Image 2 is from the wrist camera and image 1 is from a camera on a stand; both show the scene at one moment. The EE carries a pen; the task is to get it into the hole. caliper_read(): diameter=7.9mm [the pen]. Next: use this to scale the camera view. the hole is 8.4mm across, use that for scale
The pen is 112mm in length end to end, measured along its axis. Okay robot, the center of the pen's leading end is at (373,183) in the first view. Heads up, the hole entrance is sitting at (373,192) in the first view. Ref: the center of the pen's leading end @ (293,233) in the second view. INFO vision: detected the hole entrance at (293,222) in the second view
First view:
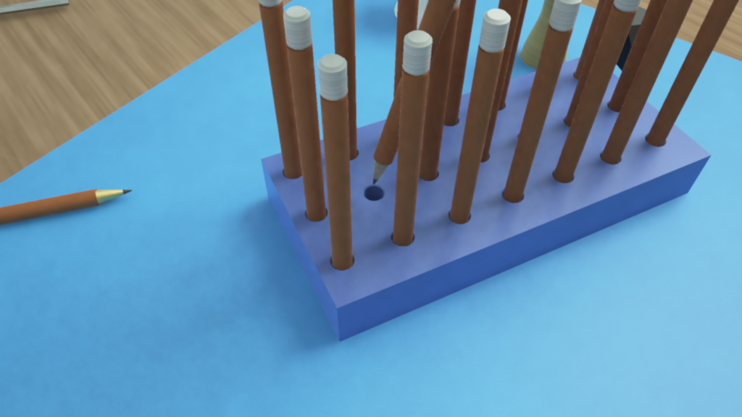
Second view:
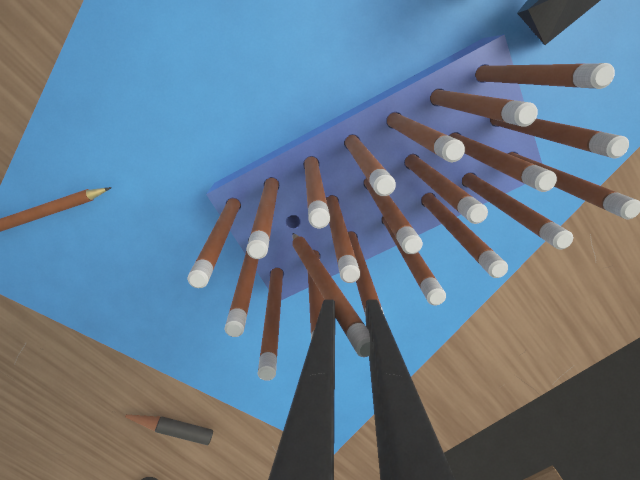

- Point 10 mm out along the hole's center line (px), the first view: (374,176)
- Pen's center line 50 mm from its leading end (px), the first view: (409,87)
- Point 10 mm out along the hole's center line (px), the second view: (293,228)
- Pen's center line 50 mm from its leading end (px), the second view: (316,270)
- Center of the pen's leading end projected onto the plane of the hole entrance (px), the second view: (293,227)
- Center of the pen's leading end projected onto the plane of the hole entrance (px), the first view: (373,199)
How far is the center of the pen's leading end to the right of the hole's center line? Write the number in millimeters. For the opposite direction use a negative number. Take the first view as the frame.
-0.1
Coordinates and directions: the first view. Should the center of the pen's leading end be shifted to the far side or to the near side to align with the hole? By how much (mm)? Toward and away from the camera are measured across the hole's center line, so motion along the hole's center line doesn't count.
Far side, 3.6 mm
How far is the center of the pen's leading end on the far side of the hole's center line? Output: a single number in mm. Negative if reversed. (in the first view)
-3.6
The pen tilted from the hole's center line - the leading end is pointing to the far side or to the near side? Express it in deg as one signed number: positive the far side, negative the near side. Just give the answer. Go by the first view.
-1
